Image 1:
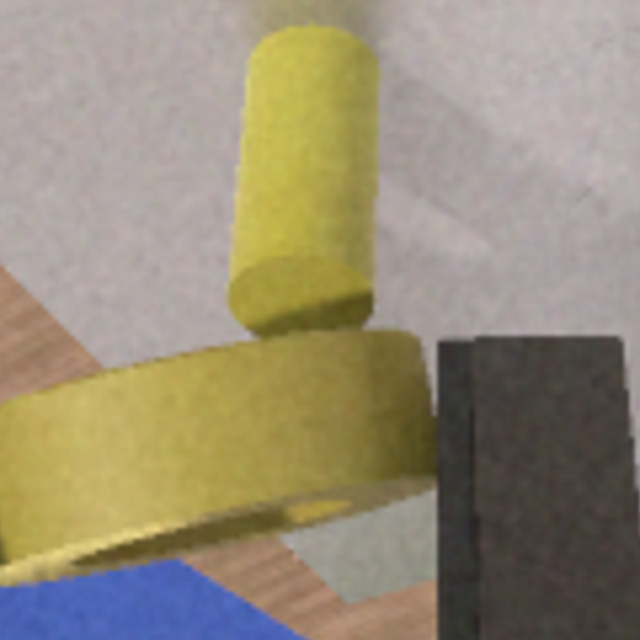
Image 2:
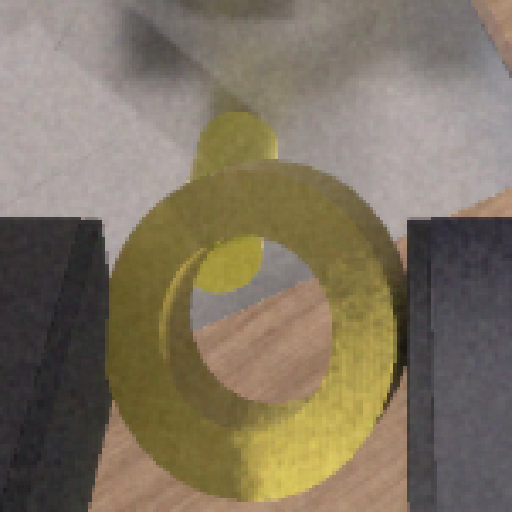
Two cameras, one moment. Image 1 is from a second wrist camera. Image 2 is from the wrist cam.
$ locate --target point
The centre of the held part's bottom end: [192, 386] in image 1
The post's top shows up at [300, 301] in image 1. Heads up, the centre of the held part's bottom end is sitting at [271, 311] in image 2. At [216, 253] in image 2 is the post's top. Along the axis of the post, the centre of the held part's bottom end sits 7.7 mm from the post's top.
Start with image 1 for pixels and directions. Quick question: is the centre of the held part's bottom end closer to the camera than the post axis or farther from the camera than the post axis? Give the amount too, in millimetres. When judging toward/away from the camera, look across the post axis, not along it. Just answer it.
closer, 1 mm

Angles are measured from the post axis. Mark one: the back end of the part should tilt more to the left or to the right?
left

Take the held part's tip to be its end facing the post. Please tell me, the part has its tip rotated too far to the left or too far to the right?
Too far to the left.

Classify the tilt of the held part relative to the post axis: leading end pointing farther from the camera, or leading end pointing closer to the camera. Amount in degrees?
closer, 26°

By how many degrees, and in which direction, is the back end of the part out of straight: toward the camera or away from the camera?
26°, away from the camera
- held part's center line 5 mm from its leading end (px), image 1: [203, 466]
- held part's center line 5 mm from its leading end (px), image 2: [257, 322]
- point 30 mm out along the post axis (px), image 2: [173, 466]
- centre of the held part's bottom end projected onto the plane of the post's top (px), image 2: [277, 264]
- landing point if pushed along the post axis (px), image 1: [202, 288]

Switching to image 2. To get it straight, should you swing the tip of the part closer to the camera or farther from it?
closer

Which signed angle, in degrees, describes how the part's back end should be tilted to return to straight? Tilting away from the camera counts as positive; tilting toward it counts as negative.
+25°
